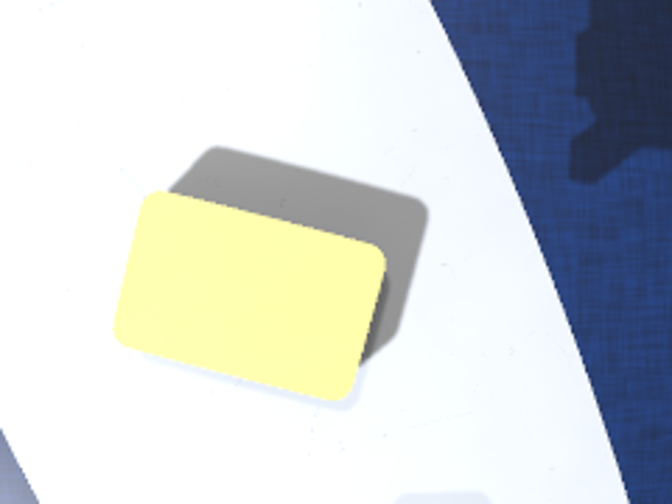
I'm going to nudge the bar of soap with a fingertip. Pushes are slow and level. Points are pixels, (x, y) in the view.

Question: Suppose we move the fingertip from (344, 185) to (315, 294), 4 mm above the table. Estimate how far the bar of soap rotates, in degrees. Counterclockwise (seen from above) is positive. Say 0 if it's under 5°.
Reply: -29
